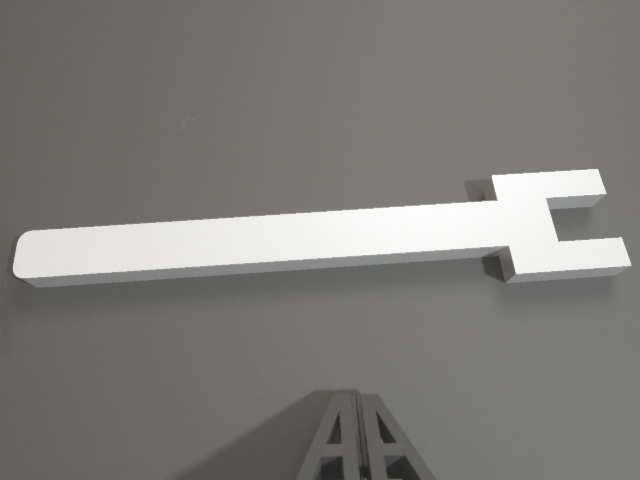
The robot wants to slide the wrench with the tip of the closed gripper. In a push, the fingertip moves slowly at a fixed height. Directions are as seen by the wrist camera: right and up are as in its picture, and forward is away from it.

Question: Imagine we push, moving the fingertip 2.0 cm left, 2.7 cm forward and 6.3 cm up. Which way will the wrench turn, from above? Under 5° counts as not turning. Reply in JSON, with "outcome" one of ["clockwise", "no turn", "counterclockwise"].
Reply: {"outcome": "clockwise"}

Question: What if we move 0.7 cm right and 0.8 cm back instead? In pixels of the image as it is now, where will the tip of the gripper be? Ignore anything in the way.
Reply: (387, 411)
